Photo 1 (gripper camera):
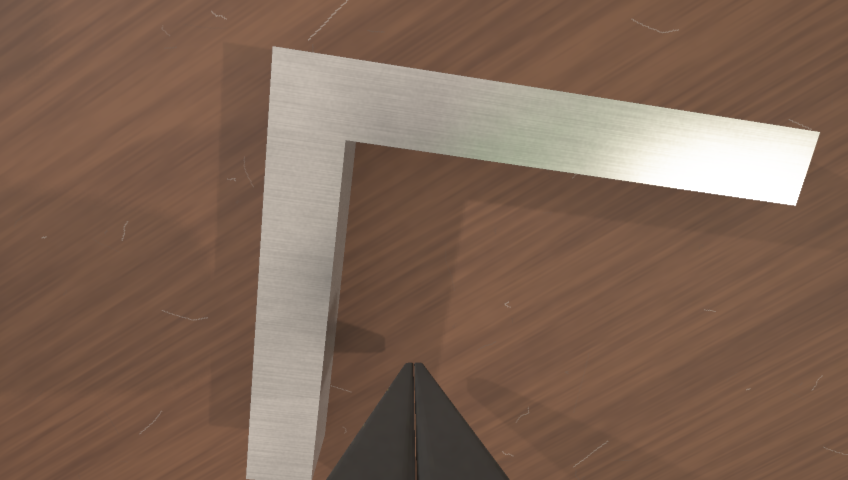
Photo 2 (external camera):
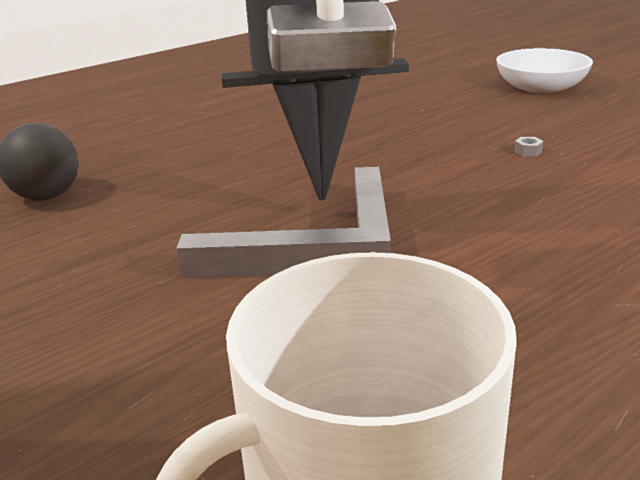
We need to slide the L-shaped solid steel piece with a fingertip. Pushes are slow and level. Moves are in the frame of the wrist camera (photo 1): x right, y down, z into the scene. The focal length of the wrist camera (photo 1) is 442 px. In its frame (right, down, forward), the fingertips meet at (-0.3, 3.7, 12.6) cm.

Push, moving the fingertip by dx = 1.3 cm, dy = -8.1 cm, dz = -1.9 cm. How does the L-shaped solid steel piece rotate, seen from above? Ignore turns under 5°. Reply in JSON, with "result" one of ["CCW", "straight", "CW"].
{"result": "straight"}

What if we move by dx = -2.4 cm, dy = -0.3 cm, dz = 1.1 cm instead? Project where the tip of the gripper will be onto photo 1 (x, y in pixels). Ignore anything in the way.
(337, 350)

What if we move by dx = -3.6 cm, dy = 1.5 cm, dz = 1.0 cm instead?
(297, 410)
